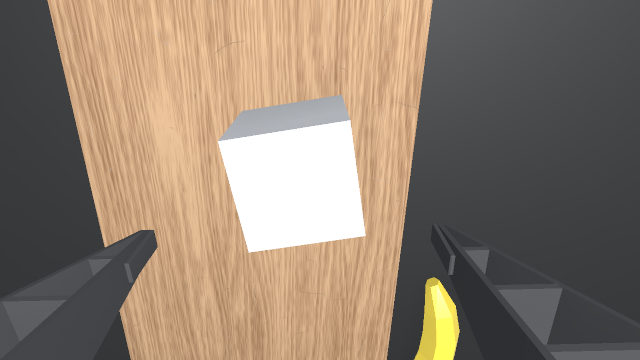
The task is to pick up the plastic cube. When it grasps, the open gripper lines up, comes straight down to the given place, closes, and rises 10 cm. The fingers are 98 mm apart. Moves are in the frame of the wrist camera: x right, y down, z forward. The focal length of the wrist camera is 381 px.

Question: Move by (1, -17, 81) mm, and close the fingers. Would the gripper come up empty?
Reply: No.

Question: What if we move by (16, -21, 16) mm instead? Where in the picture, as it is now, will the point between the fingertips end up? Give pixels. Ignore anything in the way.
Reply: (337, 177)

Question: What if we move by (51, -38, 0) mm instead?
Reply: (438, 128)

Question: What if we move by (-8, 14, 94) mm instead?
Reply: (290, 236)
